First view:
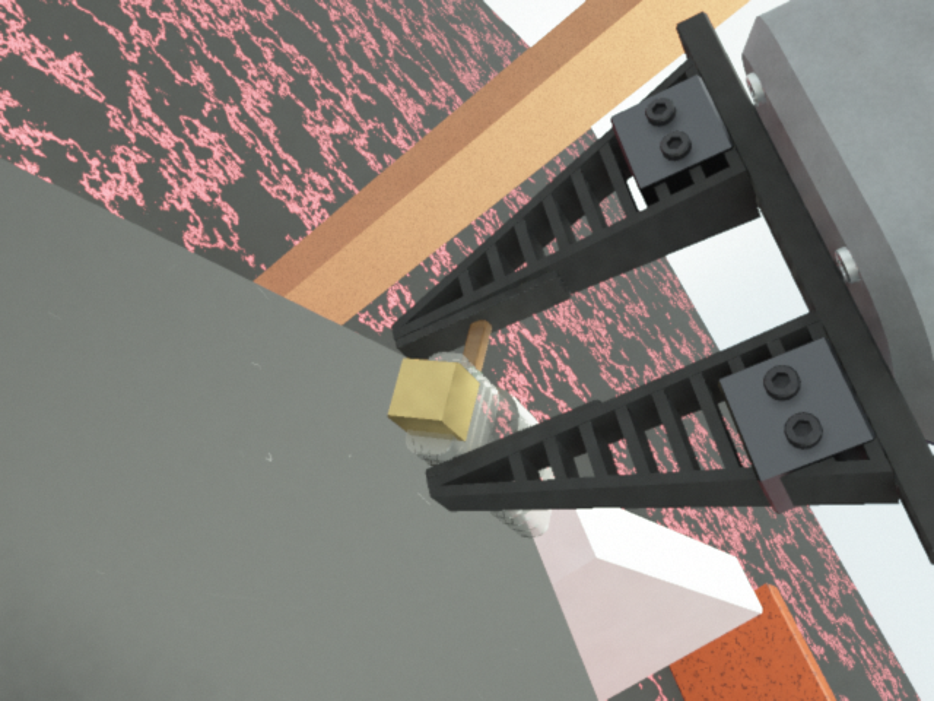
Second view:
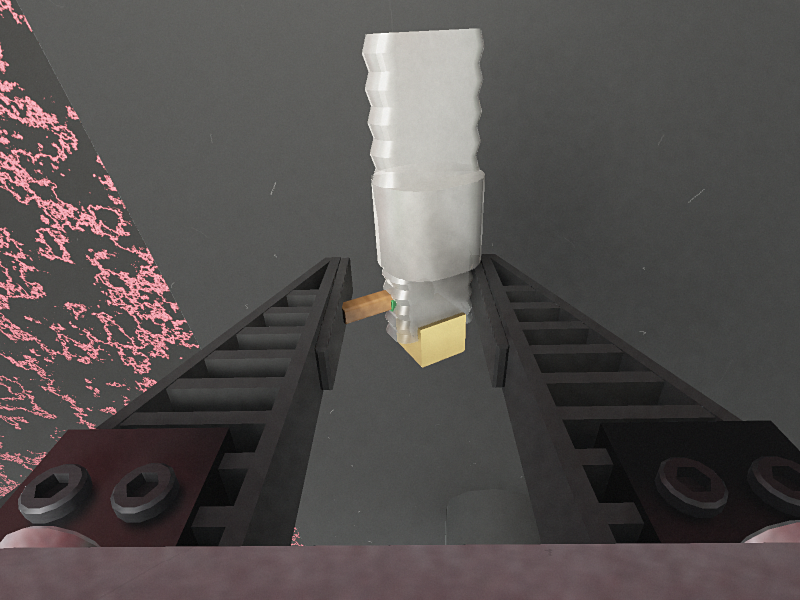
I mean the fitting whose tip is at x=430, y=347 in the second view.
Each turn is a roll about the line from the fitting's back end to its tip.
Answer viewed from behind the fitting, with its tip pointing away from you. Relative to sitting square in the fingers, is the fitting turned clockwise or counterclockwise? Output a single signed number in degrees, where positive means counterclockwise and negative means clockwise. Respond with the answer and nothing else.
29
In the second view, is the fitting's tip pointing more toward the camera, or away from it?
Away
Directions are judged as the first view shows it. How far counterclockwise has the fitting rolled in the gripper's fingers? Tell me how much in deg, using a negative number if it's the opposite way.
-29
